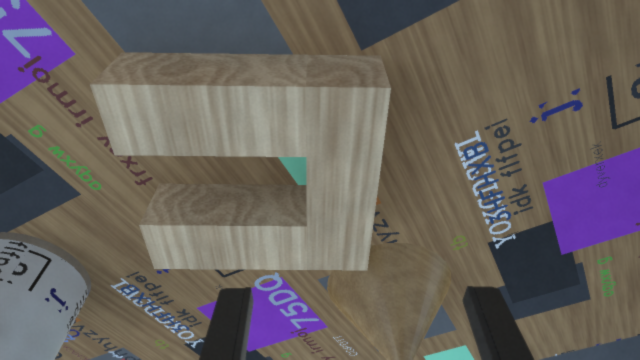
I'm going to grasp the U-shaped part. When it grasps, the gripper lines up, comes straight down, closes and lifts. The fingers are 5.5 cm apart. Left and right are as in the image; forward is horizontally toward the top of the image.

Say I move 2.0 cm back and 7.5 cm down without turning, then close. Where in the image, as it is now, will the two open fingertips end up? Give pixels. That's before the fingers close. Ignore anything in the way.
[279, 177] and [406, 176]

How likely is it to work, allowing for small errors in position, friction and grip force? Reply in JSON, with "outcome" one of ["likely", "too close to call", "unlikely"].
{"outcome": "likely"}

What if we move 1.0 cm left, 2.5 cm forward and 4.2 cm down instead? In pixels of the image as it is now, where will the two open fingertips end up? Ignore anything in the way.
[227, 127] and [410, 126]

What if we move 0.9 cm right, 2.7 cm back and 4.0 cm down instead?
[297, 249] and [443, 249]

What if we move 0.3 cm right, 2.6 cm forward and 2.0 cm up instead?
[241, 295] and [542, 294]

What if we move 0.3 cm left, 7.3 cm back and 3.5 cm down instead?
[272, 331] and [399, 330]
